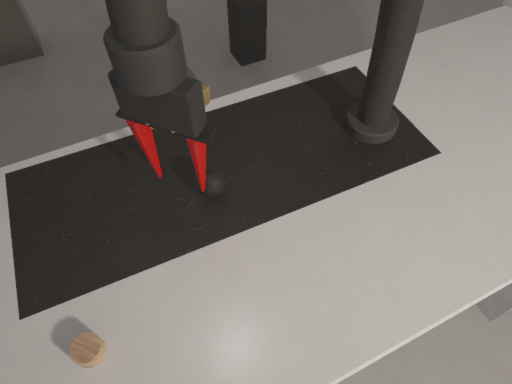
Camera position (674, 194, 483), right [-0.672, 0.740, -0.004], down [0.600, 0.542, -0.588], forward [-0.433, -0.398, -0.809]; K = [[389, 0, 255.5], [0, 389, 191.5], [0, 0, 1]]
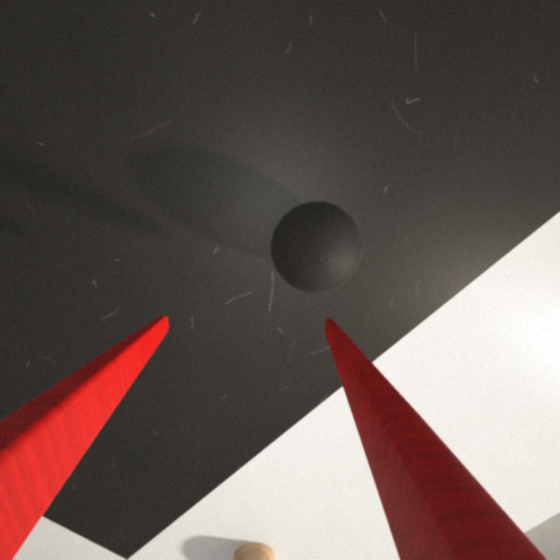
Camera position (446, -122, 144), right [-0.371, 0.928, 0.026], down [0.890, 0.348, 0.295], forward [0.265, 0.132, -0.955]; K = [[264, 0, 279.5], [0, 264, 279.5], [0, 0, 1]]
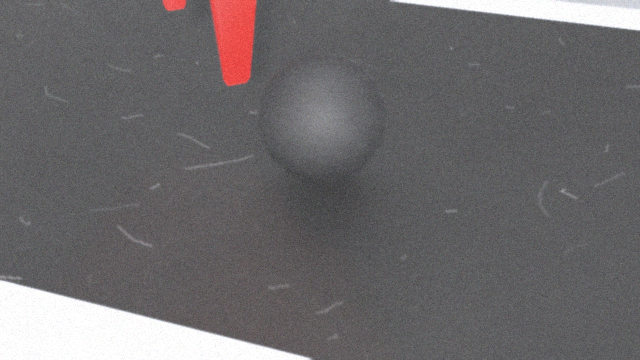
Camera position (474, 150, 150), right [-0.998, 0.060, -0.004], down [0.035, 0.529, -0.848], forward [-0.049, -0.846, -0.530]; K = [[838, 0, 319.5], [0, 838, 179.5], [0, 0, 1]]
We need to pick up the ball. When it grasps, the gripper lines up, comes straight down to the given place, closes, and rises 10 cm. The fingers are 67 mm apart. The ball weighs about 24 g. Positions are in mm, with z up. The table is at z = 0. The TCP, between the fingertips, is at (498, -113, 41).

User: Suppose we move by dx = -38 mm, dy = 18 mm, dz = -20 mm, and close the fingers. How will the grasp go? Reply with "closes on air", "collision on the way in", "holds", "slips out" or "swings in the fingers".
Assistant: holds
